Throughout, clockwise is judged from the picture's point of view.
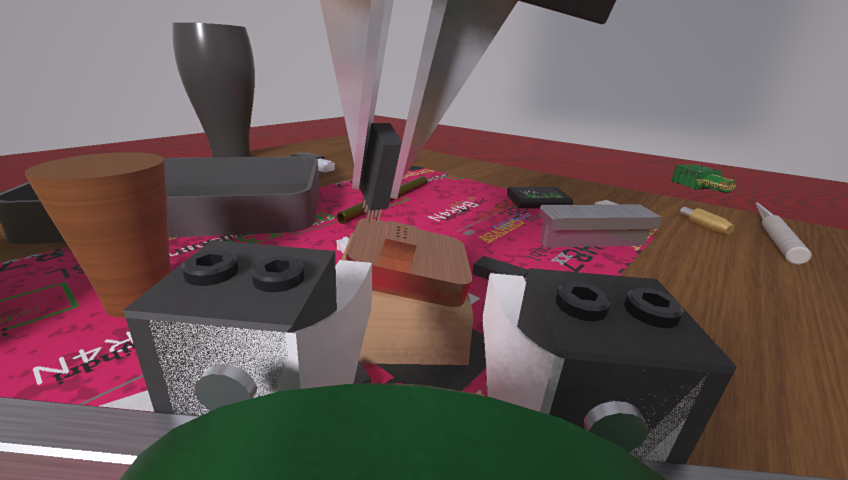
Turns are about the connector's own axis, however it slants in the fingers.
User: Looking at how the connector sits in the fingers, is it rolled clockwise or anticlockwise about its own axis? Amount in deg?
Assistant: anticlockwise, 28°
